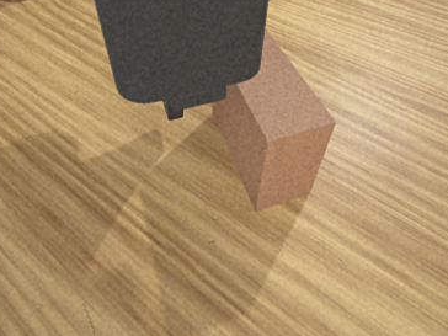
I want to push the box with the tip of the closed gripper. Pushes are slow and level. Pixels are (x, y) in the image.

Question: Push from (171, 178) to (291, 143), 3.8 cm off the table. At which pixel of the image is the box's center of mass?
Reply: (261, 116)

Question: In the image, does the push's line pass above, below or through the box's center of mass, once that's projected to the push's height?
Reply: Below it

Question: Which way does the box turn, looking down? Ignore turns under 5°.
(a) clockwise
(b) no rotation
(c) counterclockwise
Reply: c
